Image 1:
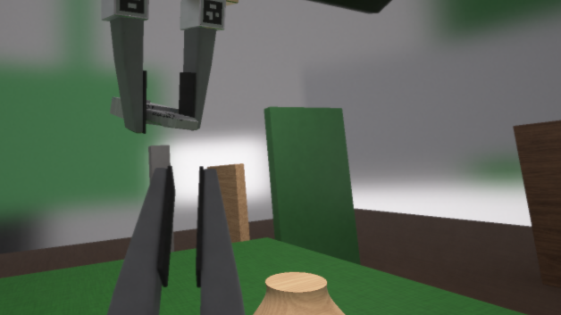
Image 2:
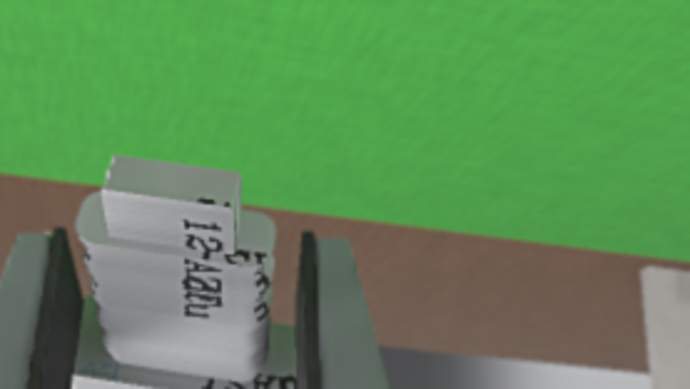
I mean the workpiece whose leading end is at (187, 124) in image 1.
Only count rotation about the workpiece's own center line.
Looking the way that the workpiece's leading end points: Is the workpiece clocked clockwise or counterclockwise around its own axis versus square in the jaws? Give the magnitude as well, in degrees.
counterclockwise, 9°
